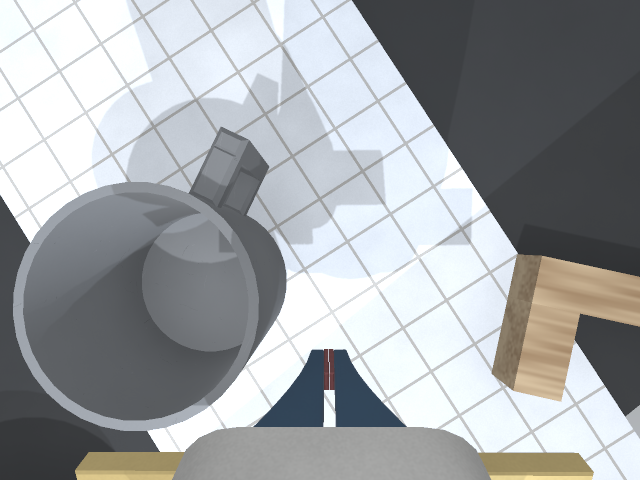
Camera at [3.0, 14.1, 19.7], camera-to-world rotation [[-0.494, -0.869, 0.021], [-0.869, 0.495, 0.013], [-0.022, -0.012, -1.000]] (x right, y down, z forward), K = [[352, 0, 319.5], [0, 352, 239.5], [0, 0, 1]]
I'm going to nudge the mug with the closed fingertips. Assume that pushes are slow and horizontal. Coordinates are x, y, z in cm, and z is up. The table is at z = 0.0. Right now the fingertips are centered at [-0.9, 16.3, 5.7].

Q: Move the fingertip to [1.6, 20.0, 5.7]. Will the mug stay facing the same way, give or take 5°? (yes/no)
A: no
